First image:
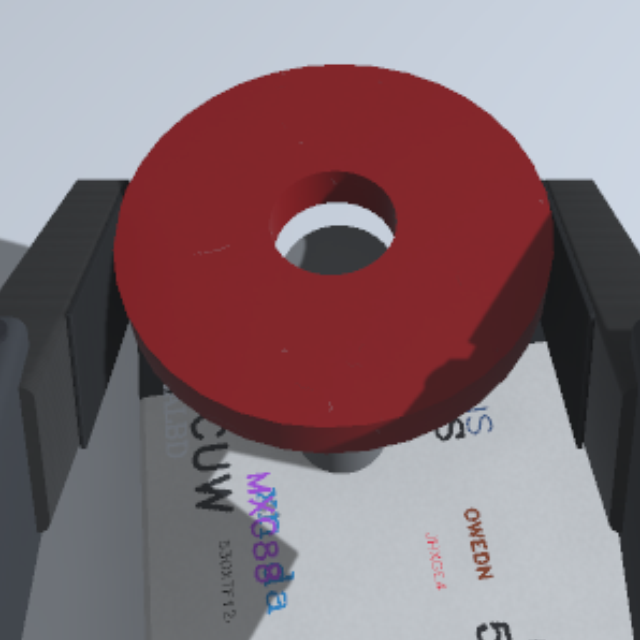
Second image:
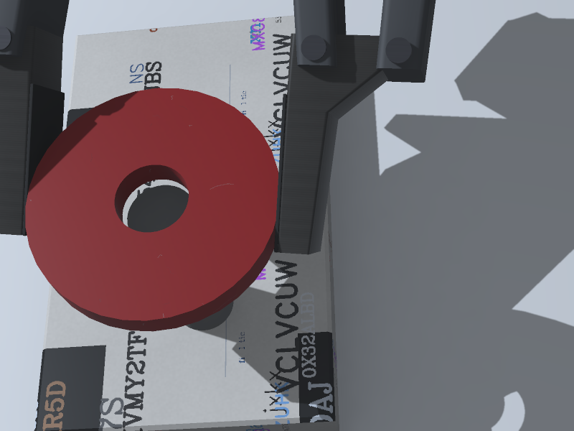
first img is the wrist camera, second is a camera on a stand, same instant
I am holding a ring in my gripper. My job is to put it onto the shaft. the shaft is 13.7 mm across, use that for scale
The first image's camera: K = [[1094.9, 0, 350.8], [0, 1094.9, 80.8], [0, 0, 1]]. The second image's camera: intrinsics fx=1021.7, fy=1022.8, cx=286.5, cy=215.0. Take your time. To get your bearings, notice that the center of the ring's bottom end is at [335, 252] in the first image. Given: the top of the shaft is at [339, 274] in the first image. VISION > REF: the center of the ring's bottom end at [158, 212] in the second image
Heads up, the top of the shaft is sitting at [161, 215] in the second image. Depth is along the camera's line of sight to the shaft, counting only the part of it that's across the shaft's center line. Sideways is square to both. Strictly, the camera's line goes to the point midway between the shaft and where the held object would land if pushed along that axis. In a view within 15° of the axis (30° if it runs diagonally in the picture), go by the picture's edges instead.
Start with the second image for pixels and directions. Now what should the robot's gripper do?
Swing the ring's top 3° farther from the camera, pivoting on its lower end. Move the ring 1 mm farther from the camera. Then slide it straight on.
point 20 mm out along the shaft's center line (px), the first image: [337, 173]
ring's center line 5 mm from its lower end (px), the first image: [333, 226]
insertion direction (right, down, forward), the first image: [0.00, 0.65, 0.76]
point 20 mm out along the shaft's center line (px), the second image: [135, 162]
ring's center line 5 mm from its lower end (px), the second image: [152, 200]
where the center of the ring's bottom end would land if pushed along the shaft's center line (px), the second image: [162, 220]
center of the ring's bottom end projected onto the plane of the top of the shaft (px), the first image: [335, 267]

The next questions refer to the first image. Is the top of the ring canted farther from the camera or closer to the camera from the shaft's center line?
farther

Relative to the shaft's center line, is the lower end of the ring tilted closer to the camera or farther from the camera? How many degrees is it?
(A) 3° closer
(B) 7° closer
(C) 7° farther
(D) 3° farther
A

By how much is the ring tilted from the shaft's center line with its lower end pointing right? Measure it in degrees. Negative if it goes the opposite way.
1
